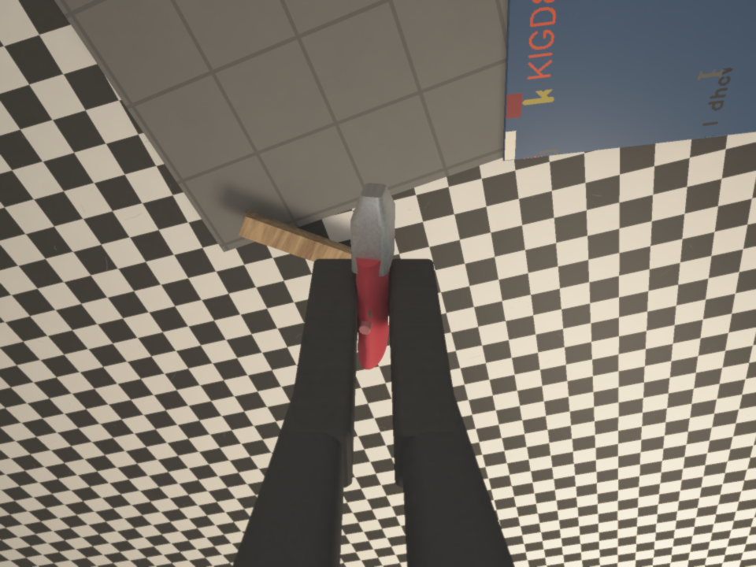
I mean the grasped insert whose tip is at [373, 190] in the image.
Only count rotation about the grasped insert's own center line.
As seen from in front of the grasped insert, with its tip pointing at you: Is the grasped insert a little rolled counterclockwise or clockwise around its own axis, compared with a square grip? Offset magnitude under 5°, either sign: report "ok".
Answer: clockwise
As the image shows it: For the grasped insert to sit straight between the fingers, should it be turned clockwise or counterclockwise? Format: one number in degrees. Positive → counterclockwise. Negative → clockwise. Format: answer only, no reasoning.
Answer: 11
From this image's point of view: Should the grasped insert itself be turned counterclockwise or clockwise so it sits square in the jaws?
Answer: counterclockwise
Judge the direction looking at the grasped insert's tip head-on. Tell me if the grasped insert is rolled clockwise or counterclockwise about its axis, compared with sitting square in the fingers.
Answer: clockwise
